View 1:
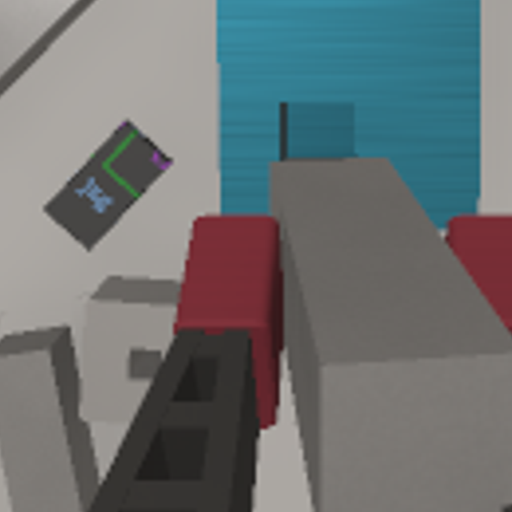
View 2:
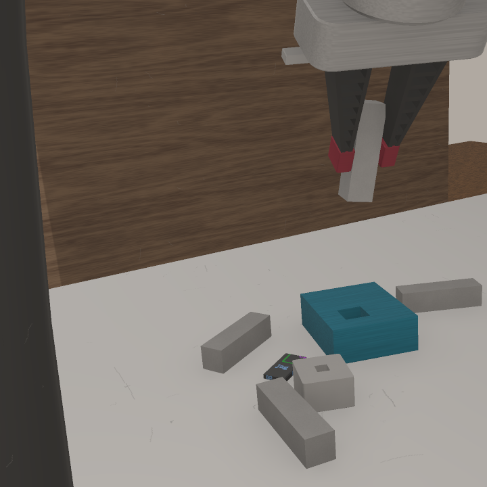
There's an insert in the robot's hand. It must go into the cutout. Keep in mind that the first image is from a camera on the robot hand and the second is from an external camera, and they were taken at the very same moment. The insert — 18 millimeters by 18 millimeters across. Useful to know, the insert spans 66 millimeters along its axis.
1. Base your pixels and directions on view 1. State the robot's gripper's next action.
Tilt the insert's rear end 9° left and 5° up in the image, pivoting on its tip. Move the insert 5.0 mm left and 1.8 mm down in the image. Then push it straight in.
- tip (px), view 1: (328, 215)
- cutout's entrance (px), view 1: (317, 139)
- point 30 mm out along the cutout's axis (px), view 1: (312, 162)
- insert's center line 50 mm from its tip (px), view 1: (388, 367)
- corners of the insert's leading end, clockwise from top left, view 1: (270, 161), (386, 157), (384, 267), (271, 272)
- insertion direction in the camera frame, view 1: [0.00, -0.10, 1.00]
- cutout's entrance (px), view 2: (353, 312)
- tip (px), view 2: (354, 198)
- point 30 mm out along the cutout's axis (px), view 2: (351, 274)
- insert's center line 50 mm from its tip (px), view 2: (365, 126)
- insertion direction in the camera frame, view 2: [0.08, 0.95, 0.29]
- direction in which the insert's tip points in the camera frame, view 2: [-0.08, 0.94, 0.34]
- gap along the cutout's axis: 84.9 mm
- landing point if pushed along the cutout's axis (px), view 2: (358, 310)
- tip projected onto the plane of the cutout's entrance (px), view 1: (337, 132)
